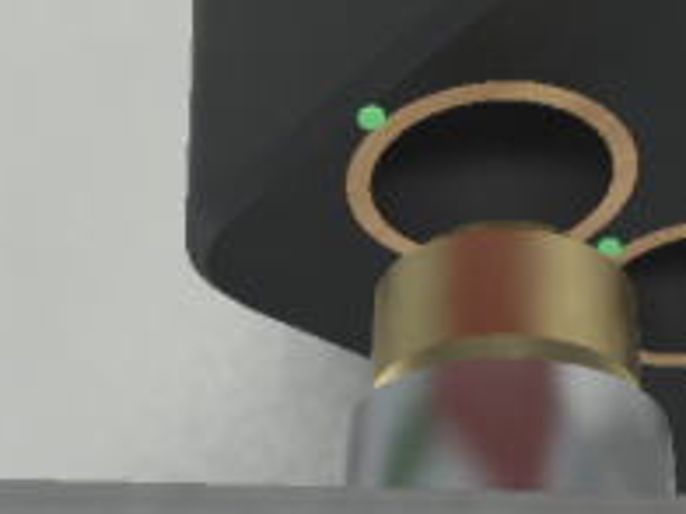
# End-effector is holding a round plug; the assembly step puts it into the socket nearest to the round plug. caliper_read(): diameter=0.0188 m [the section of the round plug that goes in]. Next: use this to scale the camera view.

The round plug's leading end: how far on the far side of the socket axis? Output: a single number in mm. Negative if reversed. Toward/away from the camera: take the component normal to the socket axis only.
-1.7

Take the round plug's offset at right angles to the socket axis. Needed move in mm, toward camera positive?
-1.7 mm

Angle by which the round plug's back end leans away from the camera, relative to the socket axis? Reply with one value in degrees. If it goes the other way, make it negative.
1
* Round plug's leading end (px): (504, 273)
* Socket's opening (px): (491, 182)
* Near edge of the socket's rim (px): (482, 100)
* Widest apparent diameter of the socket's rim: 245 px
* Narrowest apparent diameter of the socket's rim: 154 px
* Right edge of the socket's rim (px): (614, 167)
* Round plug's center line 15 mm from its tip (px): (505, 455)
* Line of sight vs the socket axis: 51 degrees
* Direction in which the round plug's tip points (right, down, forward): [0.03, -0.85, 0.52]
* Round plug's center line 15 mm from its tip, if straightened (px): (524, 453)
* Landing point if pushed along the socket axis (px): (492, 168)
